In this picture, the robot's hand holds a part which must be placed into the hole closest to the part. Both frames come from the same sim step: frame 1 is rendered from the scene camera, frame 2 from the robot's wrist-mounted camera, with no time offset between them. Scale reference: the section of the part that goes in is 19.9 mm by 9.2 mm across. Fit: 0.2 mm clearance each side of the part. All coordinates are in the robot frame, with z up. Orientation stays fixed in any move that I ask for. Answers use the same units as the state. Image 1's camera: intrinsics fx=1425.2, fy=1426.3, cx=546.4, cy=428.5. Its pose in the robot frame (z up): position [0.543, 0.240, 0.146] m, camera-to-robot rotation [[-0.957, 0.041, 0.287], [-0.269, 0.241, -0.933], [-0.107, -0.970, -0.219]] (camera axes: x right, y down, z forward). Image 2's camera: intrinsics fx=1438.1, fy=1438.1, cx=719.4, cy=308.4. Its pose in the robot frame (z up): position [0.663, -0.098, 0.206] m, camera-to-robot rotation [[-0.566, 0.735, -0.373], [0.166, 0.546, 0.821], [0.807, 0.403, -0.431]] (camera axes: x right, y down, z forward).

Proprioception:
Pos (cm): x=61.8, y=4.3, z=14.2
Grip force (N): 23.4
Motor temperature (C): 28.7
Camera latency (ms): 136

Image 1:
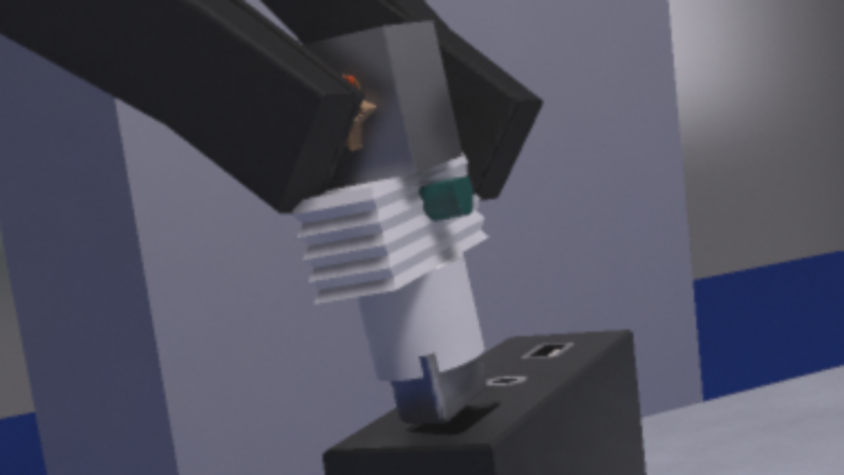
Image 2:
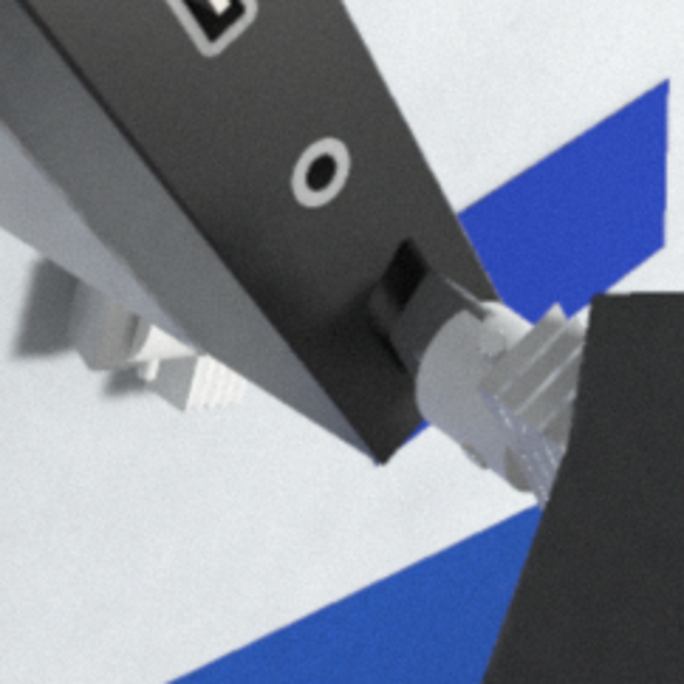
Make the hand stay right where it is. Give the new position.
x=61.8, y=4.3, z=14.2
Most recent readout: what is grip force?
23.4 N
